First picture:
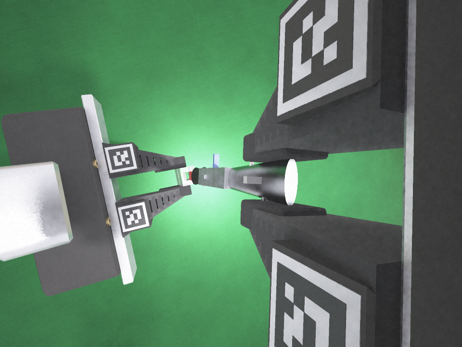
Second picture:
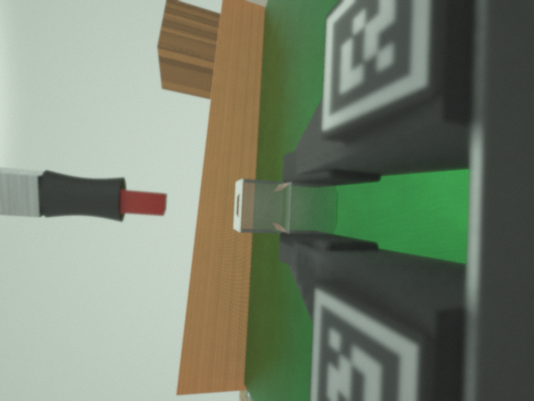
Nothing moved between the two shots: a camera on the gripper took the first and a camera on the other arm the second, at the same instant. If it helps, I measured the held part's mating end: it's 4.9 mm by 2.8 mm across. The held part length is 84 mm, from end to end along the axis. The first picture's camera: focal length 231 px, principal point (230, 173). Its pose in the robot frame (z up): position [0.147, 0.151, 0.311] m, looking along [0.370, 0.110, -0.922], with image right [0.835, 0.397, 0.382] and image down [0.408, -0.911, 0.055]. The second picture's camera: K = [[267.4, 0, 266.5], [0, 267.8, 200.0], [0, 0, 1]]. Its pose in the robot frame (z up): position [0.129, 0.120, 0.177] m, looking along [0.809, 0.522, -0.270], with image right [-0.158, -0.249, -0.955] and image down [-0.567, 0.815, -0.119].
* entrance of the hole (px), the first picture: (188, 175)
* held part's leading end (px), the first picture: (191, 175)
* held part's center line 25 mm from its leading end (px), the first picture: (206, 176)
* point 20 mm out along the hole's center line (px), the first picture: (195, 175)
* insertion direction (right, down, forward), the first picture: [-0.37, 0.01, 0.93]
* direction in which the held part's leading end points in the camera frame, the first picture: [-0.43, -0.01, 0.90]
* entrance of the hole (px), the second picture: (237, 205)
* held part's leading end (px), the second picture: (165, 203)
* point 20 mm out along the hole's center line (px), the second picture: (142, 200)
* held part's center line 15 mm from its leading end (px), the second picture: (85, 196)
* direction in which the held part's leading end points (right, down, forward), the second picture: [0.97, 0.08, 0.22]
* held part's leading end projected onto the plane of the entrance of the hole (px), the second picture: (238, 206)
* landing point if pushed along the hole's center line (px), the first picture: (186, 175)
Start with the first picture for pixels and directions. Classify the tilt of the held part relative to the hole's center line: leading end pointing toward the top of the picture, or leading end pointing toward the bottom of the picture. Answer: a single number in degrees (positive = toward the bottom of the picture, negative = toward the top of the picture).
-1
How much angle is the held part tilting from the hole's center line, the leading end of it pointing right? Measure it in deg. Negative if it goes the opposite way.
-4
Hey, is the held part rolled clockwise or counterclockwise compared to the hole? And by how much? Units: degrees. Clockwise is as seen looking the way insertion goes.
Unclear from this view: probably between 28° clockwise and 2° counterclockwise. A closer look or another angle would help.
